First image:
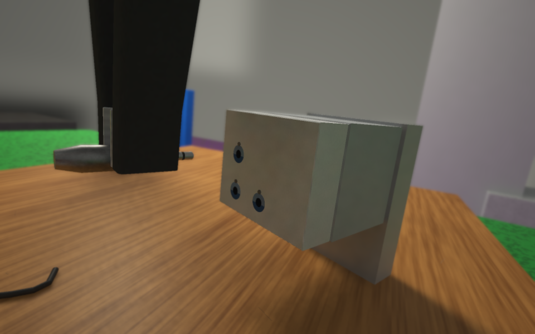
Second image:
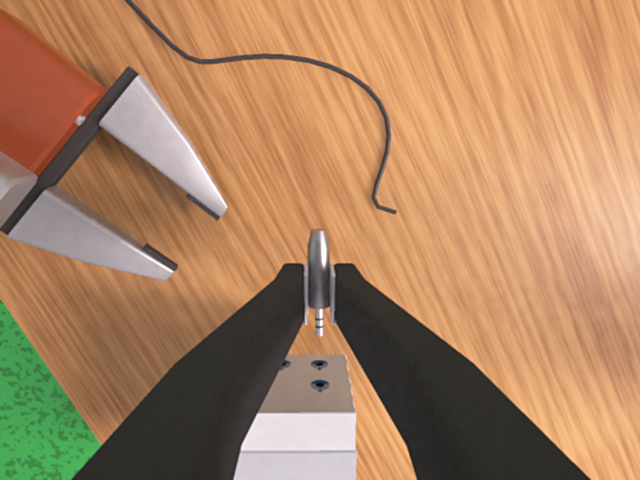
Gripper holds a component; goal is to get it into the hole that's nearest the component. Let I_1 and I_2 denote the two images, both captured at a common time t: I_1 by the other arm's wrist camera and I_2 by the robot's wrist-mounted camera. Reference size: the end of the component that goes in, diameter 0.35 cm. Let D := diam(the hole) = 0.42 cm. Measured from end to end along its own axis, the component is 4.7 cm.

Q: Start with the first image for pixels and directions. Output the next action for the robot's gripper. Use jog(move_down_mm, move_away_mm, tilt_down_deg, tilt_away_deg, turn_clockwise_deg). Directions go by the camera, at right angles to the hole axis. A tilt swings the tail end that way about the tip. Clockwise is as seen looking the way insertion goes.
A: jog(0.0, 0.3, 0, 0, 0)
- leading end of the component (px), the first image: (192, 155)
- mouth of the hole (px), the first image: (238, 154)
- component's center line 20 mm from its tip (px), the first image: (143, 157)
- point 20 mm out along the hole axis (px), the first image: (200, 155)
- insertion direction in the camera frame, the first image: [0.76, -0.06, 0.65]
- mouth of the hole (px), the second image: (320, 384)
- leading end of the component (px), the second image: (319, 335)
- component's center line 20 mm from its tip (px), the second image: (319, 291)
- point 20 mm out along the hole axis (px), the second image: (320, 343)
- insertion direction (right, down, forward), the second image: [0.00, 0.98, 0.20]
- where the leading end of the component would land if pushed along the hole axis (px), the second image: (319, 384)
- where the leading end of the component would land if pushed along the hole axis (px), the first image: (238, 154)
